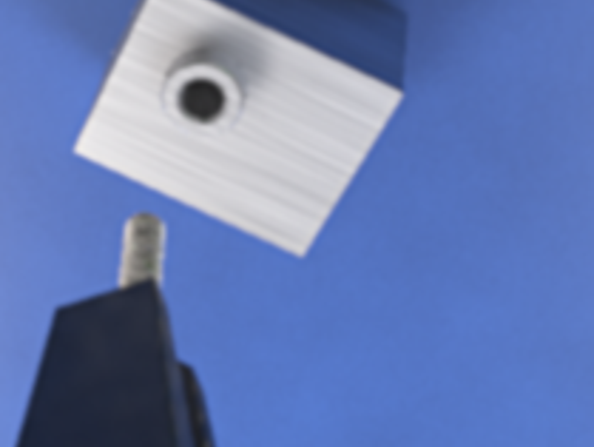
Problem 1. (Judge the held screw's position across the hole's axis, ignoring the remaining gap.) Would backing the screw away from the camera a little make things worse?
Yes

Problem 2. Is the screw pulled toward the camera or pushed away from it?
pushed

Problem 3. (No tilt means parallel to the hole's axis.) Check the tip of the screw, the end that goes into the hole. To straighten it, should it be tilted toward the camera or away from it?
Toward the camera

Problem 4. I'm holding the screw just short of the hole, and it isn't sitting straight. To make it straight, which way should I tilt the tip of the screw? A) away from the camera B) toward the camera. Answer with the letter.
B

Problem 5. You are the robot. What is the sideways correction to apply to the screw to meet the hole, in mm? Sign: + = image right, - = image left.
+2.6 mm

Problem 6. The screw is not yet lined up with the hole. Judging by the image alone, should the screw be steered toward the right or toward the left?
Toward the right

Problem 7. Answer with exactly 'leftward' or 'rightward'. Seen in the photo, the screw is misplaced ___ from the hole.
leftward

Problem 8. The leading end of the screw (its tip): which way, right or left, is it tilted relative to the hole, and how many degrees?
Left, 5.4°
